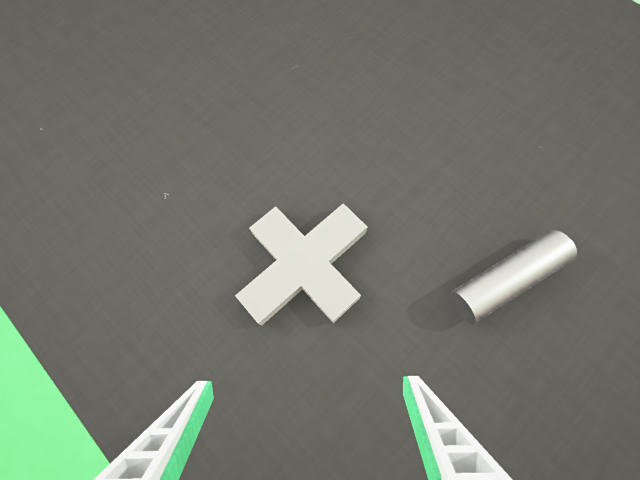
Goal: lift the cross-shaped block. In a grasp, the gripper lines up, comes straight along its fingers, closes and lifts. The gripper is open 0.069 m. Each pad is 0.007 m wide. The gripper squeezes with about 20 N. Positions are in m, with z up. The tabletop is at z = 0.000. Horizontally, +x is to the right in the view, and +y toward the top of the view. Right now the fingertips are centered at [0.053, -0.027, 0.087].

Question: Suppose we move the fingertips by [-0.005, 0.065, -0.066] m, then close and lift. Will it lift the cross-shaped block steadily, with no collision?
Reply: No.
